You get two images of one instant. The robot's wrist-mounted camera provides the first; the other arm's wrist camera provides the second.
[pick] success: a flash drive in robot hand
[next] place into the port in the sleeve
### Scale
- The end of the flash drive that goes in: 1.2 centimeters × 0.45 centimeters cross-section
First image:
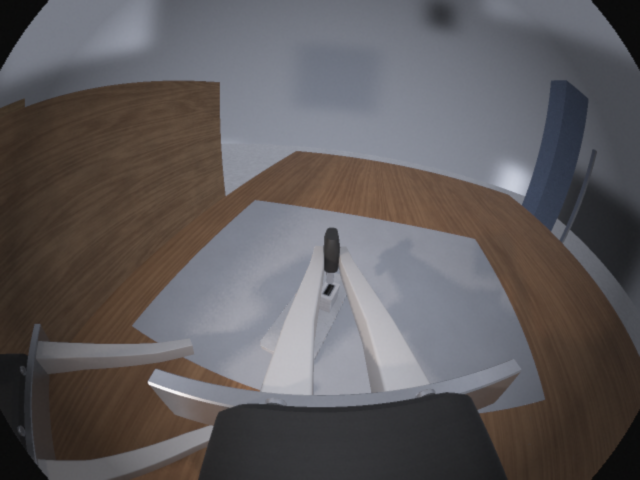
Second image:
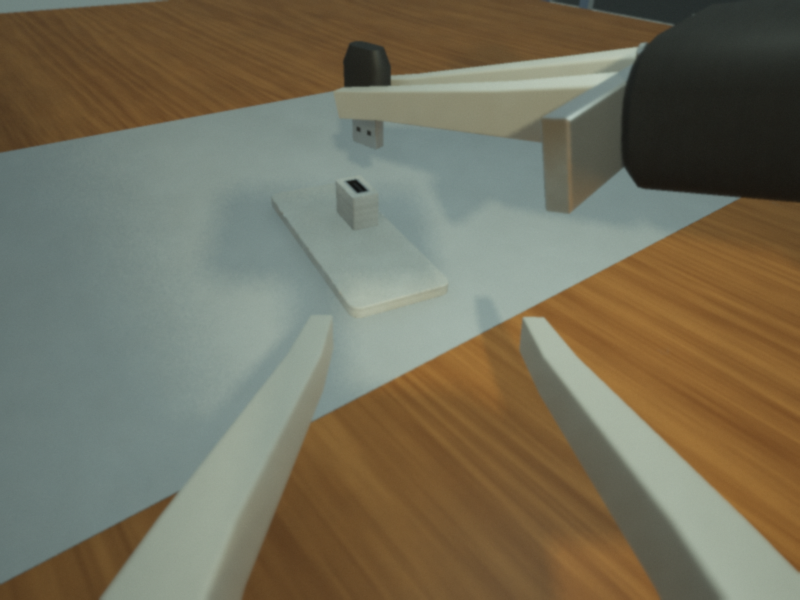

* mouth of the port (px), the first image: (329, 289)
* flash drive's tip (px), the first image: (329, 277)
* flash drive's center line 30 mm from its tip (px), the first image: (331, 241)
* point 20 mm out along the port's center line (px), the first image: (331, 270)
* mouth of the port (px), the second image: (356, 186)
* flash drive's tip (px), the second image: (368, 143)
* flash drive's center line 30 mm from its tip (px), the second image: (366, 62)
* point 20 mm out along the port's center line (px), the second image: (355, 138)
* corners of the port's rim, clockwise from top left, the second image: (345, 181), (356, 179), (368, 191), (357, 193)
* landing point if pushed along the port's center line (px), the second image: (368, 193)
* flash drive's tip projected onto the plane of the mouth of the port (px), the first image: (326, 297)

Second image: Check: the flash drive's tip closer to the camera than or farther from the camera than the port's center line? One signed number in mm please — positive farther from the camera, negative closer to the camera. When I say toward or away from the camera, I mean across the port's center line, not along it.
-7

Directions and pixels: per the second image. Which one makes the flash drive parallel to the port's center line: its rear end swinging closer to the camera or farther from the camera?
farther

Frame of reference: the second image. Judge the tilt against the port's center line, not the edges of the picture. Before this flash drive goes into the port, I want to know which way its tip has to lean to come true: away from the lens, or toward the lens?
Toward the lens

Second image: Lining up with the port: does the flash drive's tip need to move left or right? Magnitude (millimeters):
left, 5 mm

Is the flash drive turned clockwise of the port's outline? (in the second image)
No.

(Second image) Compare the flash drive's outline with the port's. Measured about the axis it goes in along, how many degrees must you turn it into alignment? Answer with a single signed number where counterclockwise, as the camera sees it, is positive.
-24 degrees

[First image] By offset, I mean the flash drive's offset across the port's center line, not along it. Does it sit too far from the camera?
No.

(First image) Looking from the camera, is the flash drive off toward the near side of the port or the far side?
Near side

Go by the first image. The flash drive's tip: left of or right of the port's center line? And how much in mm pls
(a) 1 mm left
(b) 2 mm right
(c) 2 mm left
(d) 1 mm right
a

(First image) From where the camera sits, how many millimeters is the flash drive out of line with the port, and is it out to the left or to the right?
1 mm, to the left
